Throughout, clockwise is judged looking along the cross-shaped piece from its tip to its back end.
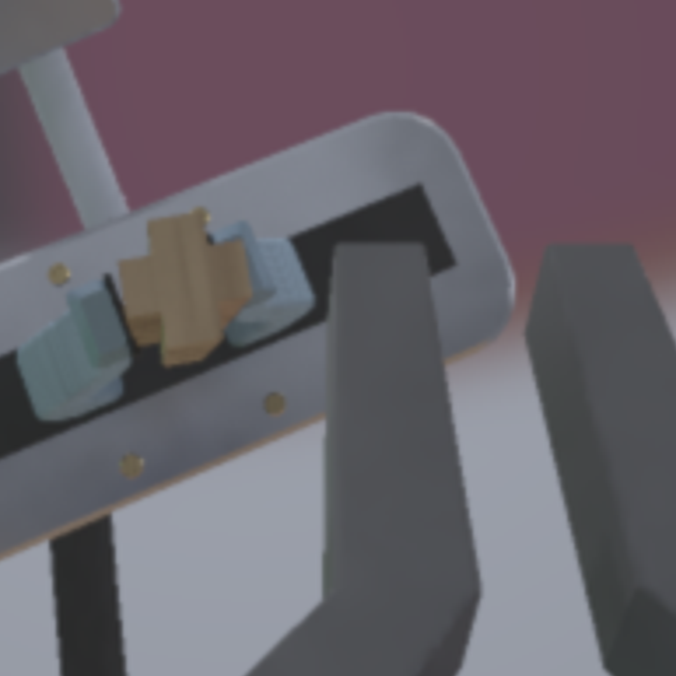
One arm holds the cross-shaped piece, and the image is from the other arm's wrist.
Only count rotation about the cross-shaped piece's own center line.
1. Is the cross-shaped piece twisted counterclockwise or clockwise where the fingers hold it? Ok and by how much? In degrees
clockwise, 13°
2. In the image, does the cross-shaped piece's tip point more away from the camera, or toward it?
toward
